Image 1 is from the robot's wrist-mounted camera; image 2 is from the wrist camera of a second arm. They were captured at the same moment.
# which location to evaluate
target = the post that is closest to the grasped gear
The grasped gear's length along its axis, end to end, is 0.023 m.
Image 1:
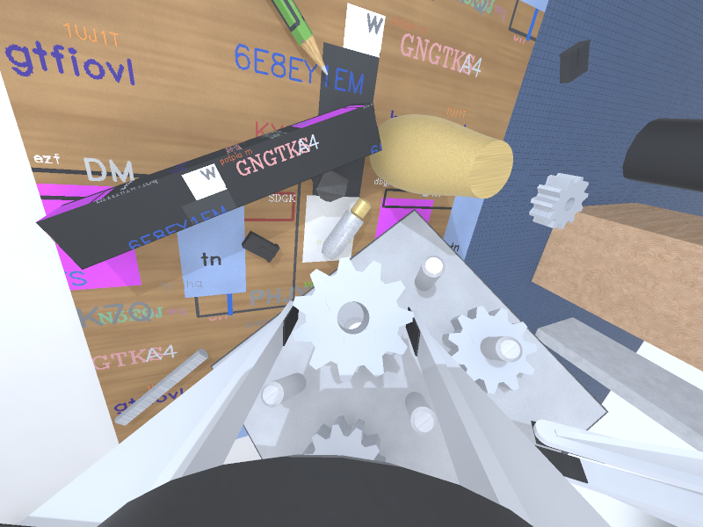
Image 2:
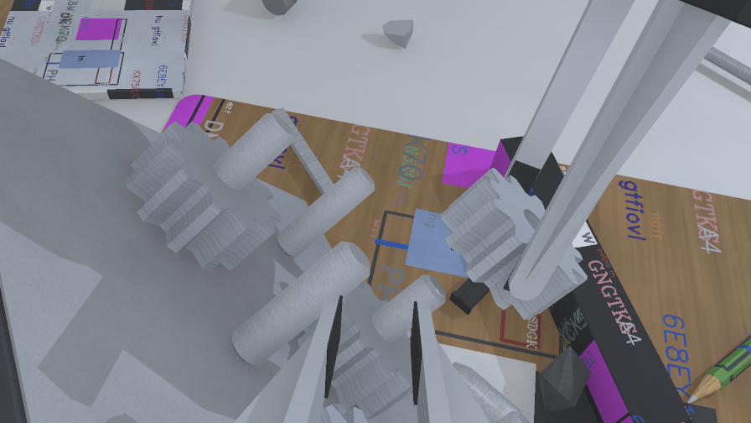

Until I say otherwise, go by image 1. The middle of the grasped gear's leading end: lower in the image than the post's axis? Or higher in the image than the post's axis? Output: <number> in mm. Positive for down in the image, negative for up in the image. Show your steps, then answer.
Leading end at [350, 315], post at [354, 328]
Gap along the axis ≈ 22.6 mm
Pushed straight on, it lands at [354, 318]
Its miss has a component of 10.0 px up in the image
Scale that way ≈ 1.71 px/mm
Offset = 10.0 / 1.71 = 5.8 mm
So: -5.8
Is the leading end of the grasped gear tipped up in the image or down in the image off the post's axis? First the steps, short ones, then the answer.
Leading end at [350, 315]
20 mm back along its center line: [352, 317]
If it were straight, that would be at [344, 311]
The difference has a component of 6.1 px down in the image
At about 2.23 px/mm, that's 6.1 / 2.23 = 2.7 mm
Its back end leans asin(2.7 / 20) = 8° that way, so its leading end points up in the image
So: Up
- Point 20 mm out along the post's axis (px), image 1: [350, 326]
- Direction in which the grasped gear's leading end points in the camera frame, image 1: [-0.07, 0.13, 0.99]
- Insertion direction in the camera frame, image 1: [0.12, 0.26, 0.96]
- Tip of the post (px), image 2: [437, 285]
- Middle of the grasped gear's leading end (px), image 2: [491, 260]
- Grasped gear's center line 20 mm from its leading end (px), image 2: [530, 228]
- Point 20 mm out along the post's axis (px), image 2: [477, 254]
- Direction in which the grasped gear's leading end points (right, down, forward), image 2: [-0.64, 0.62, 0.45]
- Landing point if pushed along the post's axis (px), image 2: [447, 294]
